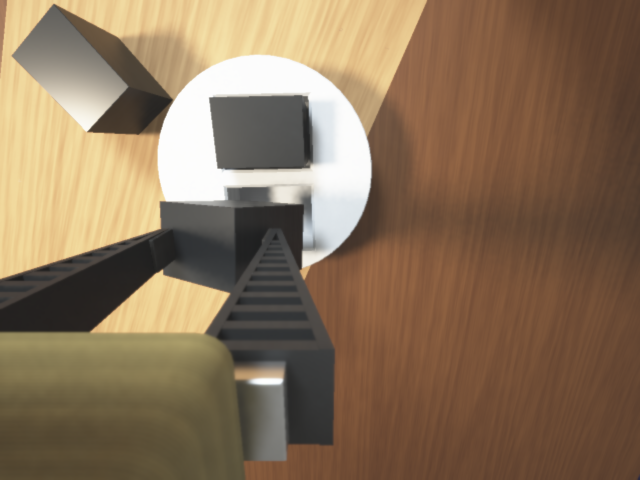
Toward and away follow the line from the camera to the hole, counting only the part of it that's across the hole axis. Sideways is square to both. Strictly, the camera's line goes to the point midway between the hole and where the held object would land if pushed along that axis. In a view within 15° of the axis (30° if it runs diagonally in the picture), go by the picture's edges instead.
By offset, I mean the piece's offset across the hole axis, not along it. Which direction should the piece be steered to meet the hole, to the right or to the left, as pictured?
It should be steered to the left.
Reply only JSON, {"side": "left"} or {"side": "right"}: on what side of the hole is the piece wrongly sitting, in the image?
{"side": "right"}
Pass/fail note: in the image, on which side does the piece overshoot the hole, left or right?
Right
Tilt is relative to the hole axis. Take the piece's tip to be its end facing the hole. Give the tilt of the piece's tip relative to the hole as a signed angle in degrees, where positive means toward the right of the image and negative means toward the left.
+29°
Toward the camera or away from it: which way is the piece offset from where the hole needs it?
Away
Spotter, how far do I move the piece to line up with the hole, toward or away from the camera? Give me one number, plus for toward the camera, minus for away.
+2 mm
